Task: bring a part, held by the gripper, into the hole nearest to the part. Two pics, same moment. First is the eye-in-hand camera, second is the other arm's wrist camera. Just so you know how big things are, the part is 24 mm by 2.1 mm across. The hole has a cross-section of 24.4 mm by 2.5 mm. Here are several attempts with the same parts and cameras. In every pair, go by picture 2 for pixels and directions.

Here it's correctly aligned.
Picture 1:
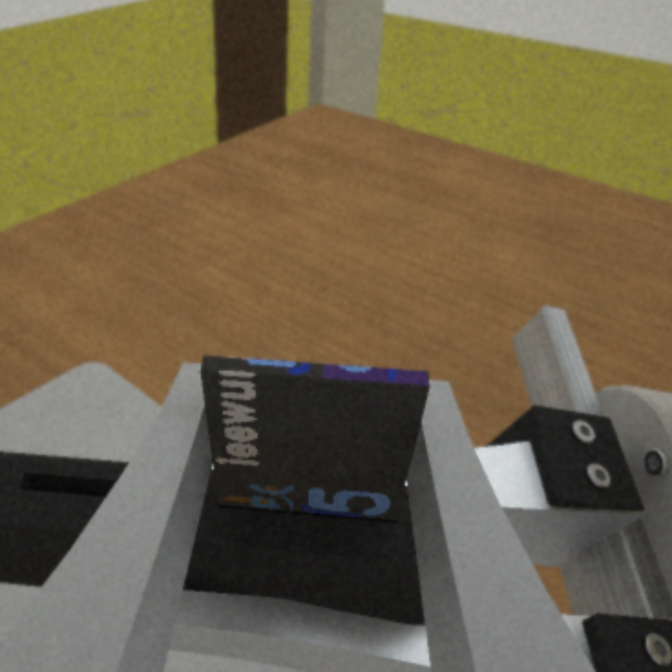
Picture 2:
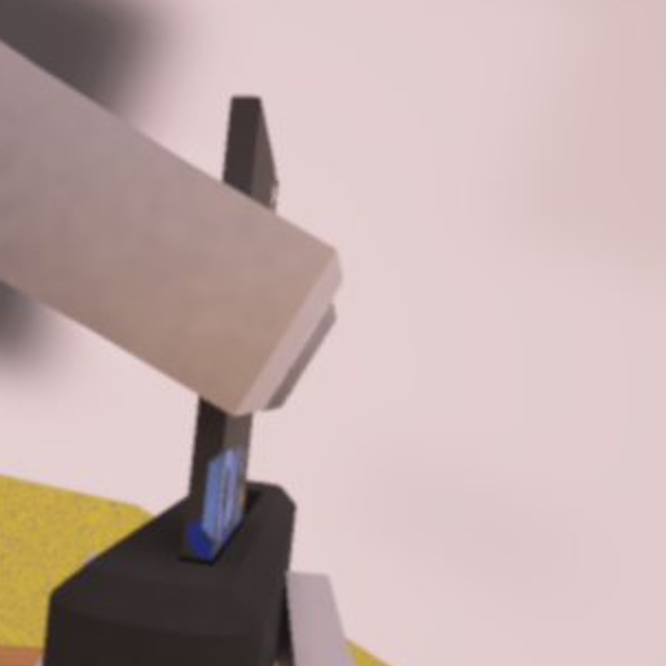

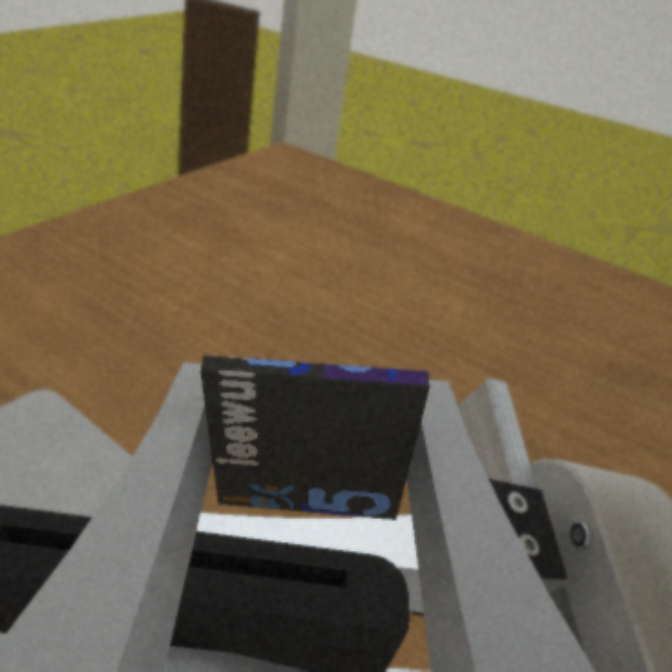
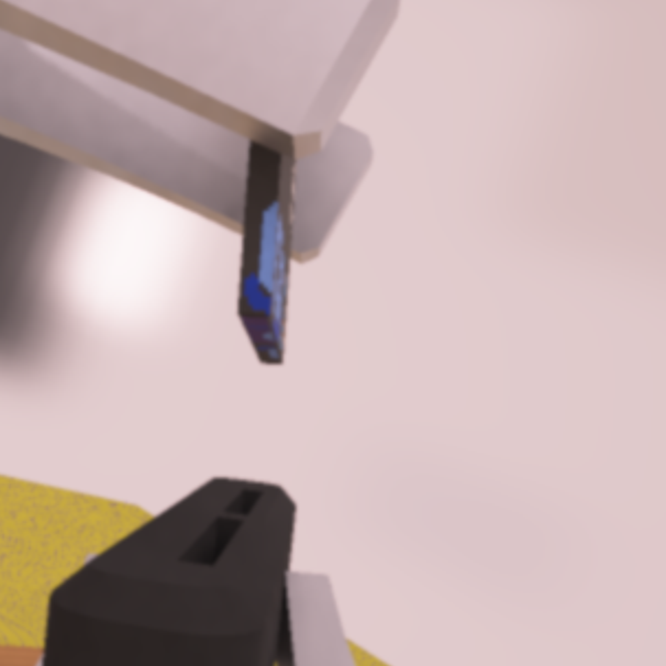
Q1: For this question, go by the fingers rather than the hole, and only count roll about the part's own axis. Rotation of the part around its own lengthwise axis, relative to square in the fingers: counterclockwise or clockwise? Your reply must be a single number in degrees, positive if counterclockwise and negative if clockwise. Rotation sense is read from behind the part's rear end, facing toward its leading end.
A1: 0

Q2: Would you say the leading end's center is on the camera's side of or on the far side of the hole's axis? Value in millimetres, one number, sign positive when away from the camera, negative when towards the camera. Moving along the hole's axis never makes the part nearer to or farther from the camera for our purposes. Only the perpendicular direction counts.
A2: -4.5

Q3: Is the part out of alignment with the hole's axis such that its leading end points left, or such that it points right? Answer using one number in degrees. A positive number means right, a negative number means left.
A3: 2
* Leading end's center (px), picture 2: (263, 345)
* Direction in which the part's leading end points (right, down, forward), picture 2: [-0.08, 0.99, -0.09]
